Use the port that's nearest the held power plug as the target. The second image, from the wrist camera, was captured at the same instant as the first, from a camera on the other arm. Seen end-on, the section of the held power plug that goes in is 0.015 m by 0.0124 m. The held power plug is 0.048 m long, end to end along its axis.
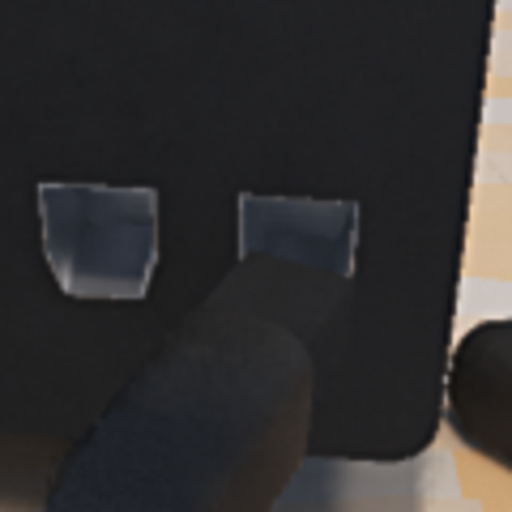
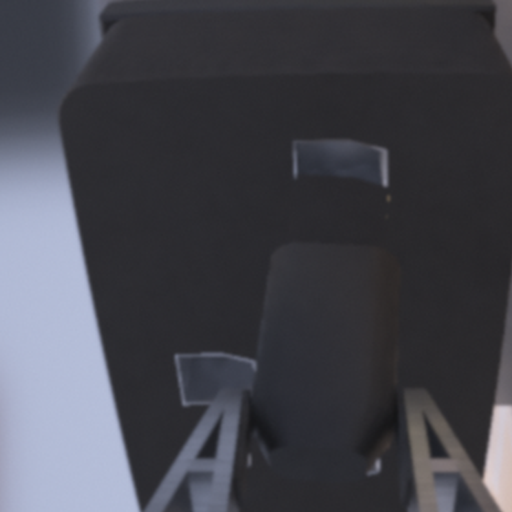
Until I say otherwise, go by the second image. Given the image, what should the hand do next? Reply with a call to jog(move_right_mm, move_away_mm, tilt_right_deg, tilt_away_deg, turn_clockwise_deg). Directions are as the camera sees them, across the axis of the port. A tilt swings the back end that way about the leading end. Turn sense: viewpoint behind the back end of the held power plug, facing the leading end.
jog(-0.1, 1.1, 5, -18, -1)
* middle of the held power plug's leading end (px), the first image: (298, 319)
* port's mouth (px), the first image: (296, 255)
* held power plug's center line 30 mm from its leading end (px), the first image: (182, 472)
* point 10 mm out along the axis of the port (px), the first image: (289, 307)
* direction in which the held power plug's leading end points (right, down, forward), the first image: [0.40, -0.61, 0.68]
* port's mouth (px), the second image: (340, 174)
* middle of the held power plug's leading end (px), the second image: (342, 201)
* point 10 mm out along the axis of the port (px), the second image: (341, 201)
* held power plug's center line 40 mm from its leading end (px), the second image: (322, 411)
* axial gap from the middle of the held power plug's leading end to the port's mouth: 12.0 mm
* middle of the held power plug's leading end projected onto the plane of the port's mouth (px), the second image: (340, 169)
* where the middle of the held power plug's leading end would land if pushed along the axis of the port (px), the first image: (305, 256)
